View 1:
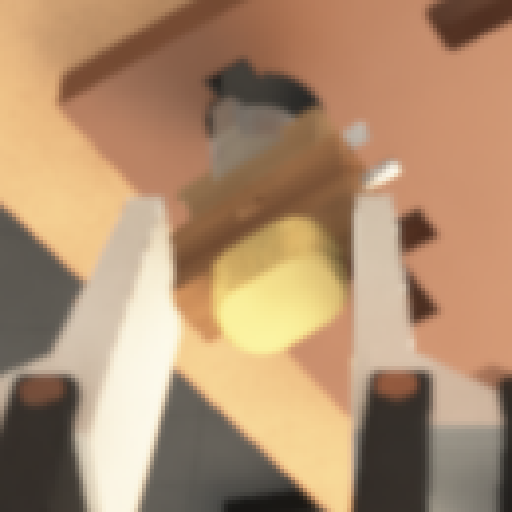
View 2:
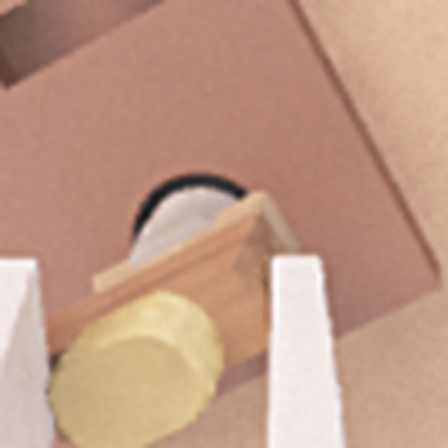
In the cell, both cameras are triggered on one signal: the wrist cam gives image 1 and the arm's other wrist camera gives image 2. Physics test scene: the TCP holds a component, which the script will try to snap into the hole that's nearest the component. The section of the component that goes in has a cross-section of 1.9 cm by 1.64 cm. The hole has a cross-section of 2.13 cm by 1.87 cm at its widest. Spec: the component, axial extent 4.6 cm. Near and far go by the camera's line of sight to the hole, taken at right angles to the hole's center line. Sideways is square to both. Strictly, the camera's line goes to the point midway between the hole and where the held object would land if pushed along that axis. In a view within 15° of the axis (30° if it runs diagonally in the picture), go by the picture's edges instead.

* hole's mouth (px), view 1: [266, 122]
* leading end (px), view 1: [259, 146]
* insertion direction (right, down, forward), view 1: [-0.14, -0.67, 0.73]
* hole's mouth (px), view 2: [202, 243]
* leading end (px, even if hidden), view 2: [207, 242]
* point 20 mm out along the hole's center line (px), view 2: [176, 284]
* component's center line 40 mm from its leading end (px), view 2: [137, 374]
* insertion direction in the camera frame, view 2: [0.07, -0.35, 0.94]
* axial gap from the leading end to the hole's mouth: 4.9 mm
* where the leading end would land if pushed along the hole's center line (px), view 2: [212, 233]
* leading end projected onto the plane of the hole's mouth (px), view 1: [257, 130]
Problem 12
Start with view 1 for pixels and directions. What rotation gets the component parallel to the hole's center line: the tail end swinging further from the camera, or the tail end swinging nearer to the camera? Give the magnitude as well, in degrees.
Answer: further, 7°
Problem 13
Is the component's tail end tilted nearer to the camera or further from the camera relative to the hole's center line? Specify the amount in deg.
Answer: nearer, 7°
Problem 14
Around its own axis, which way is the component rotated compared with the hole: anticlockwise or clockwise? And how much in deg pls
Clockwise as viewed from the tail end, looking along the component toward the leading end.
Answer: anticlockwise, 1°
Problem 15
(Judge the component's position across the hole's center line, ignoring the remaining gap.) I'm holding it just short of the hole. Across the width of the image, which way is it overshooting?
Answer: To the left.
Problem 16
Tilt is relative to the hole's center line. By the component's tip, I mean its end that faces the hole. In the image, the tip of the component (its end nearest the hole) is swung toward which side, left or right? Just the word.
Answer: left
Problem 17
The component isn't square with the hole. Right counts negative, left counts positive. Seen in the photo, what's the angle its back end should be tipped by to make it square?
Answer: 2°
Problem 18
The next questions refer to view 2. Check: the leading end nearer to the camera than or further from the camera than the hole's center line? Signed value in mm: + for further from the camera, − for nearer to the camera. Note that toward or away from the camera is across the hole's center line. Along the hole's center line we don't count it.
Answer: -2.0
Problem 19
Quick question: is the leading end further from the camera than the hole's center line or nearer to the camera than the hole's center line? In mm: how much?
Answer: nearer, 2.0 mm
